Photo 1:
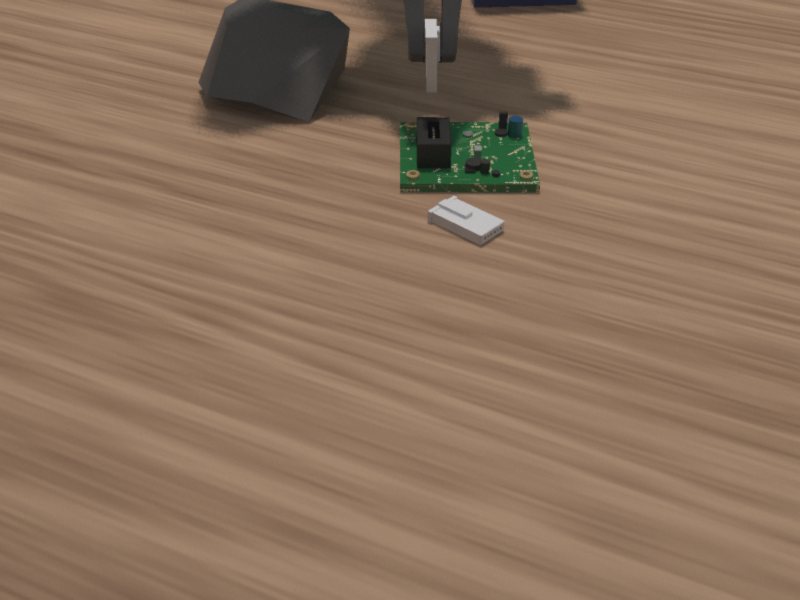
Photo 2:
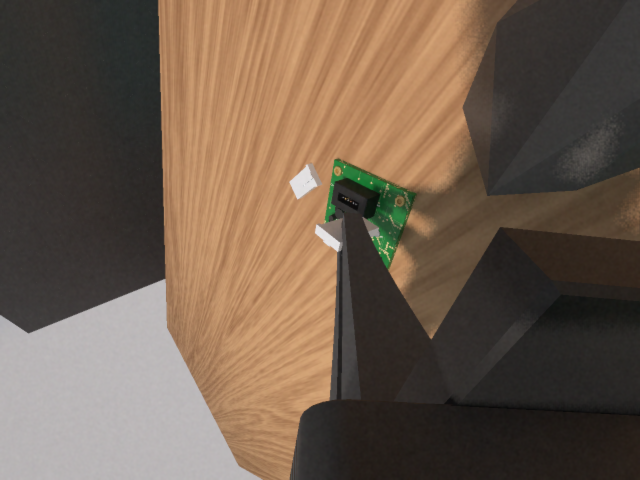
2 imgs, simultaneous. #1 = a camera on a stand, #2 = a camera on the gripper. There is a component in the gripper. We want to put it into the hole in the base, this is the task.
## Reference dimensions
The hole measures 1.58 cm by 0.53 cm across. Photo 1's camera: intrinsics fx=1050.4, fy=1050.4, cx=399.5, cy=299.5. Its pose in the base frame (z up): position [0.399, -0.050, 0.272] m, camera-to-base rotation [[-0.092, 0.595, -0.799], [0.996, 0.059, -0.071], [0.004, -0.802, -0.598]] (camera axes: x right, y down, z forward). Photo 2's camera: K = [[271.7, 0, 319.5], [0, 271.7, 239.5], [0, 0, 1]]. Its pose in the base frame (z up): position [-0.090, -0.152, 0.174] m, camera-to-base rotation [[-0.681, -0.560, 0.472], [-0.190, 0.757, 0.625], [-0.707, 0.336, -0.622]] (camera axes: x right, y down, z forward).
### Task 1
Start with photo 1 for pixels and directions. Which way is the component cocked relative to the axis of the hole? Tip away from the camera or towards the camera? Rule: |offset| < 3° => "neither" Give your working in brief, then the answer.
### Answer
If it were straight, the component would be seen about 65° from end-on
It's seen about 59° from end-on
Its tail end leans 65 - 59 = 6° towards the camera, so its tip points away from the camera
Answer: Away

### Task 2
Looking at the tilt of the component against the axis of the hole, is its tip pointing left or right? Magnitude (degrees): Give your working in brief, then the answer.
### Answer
Tip at (431, 84)
20 mm back along its center line: (431, 43)
If it were straight, that would be at (432, 41)
The difference has a component of 1.3 px left
At about 2.29 px/mm, that's 1.3 / 2.29 = 0.6 mm
Its tail end leans asin(0.6 / 20) = 2° that way, so its tip points right
Answer: 2° right

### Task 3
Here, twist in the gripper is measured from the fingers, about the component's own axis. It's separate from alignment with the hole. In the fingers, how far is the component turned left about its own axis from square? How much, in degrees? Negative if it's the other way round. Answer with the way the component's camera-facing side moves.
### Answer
0

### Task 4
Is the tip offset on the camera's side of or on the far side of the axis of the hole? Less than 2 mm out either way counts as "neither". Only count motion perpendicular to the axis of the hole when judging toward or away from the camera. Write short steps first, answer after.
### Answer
Photo 1: tip at (431, 84), hole at (433, 130)
Photo 2: tip at (367, 224), hole at (347, 201)
Let g be the gap along the axis, d the offset away from photo 1's camera, and s the offset to the right in photo 1
s ≈ -1.5 mm
In photo 1 it looks 20.3 mm out along the axis: 0.89 g + 0.46 d = 20.3
In photo 2 it looks -5.3 mm out along the axis: 0.68 g - 0.54 d + 0.5 s = -5.3
Solving: g = 11.2 mm, d = 22.5 mm
Answer: Far side

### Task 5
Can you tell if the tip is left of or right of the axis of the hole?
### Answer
Left
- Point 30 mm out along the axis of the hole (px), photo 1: (435, 65)
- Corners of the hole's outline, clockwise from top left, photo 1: (427, 121), (439, 121), (440, 138), (428, 138)
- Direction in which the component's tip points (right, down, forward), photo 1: [0.03, 0.74, 0.68]
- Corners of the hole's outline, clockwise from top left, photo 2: (338, 192), (359, 203), (357, 211), (337, 200)
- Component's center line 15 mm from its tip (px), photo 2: (346, 231)
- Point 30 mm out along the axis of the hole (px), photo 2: (310, 215)
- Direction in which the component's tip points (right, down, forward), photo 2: [0.77, -0.26, 0.58]
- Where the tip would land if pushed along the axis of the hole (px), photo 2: (379, 217)
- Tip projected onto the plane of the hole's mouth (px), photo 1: (430, 106)

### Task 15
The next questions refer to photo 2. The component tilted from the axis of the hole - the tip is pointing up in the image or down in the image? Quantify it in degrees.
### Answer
5° down

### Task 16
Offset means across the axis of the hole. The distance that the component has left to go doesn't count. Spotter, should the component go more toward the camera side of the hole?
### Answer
No

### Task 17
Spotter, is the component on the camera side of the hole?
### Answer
Yes
